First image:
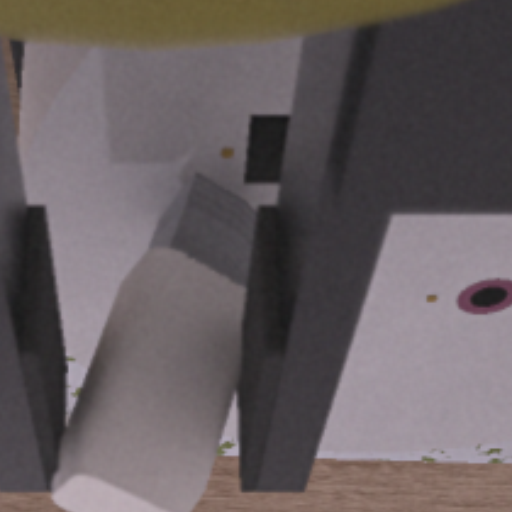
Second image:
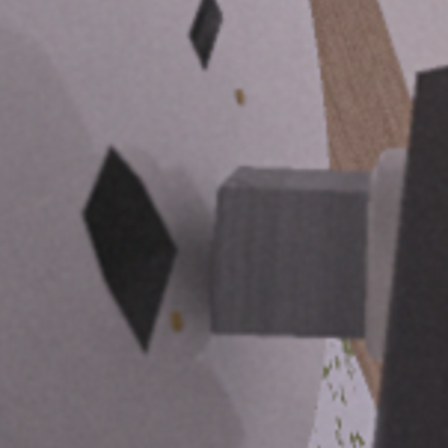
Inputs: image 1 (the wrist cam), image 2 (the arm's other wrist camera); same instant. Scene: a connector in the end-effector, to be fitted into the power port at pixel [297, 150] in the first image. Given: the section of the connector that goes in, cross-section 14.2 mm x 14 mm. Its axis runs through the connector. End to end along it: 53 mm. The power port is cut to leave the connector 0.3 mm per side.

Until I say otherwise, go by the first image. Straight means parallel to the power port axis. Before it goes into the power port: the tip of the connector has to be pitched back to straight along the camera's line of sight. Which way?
Toward the lens

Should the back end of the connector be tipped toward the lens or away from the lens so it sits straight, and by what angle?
Away from the lens, 3.9°

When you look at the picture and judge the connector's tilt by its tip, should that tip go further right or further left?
The tip should go further left.

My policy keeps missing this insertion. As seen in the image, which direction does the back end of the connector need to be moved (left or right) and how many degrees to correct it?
Right, 16.7 degrees

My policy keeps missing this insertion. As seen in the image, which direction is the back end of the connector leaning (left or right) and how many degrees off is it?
Left, 16.7 degrees

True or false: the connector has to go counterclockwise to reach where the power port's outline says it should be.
True.

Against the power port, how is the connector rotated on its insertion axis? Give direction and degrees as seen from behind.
Clockwise 25.2°

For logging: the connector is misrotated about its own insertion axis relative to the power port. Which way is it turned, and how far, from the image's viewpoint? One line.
clockwise 25.2 degrees

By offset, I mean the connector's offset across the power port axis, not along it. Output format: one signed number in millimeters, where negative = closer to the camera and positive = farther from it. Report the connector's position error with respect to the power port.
10.4

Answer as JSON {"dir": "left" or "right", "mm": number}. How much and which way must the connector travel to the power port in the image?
{"dir": "right", "mm": 12.6}

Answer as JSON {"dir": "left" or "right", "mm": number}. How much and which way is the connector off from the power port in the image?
{"dir": "left", "mm": 12.6}

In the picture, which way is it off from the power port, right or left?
left
